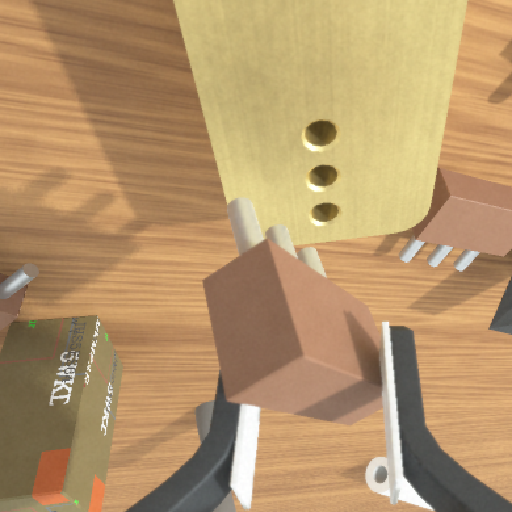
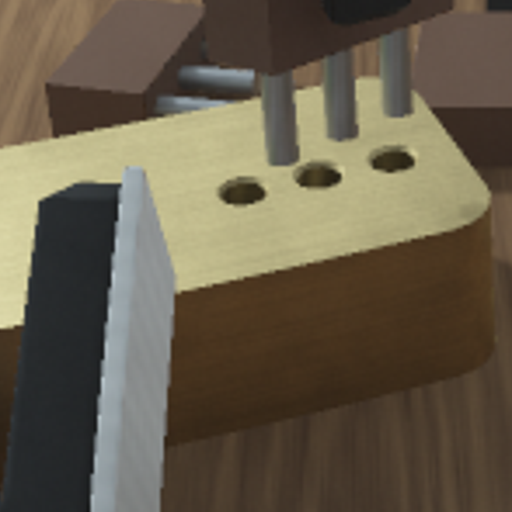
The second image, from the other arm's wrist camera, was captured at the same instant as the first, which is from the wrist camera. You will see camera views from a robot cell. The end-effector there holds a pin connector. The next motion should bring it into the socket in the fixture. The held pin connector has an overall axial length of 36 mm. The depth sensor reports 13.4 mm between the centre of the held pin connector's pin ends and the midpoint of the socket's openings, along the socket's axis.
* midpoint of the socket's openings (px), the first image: (323, 178)
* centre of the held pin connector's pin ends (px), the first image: (276, 232)
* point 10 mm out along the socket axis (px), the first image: (329, 210)
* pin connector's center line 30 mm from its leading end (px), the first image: (320, 364)
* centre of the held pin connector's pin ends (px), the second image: (342, 135)
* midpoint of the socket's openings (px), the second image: (319, 174)
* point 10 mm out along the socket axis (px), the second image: (314, 119)
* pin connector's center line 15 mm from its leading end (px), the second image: (335, 37)
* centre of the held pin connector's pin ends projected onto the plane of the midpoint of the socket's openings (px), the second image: (348, 211)
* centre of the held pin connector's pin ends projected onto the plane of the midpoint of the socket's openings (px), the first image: (272, 187)

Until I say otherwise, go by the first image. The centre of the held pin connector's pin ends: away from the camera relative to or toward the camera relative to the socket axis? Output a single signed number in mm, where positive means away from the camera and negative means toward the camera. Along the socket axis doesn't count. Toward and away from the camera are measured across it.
1

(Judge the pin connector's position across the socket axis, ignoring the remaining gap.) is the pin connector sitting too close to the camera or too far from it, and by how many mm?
too far from the camera, 1 mm

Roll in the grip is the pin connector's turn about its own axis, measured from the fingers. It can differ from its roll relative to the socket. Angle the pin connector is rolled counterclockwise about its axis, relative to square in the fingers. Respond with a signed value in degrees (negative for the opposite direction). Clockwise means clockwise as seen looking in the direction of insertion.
29

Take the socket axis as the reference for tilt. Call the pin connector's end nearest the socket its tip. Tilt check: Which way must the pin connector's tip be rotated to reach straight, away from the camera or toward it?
The tip must be rotated 3° away from the camera.

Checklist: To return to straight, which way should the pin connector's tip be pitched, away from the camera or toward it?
The tip should be pitched 3° away from the camera.

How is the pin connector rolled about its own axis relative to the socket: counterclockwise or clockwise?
counterclockwise

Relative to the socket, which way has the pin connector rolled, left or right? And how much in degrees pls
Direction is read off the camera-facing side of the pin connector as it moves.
left, 30°

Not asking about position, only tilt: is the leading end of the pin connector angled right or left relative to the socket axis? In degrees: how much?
left, 10°

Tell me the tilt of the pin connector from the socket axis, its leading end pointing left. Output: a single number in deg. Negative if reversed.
10
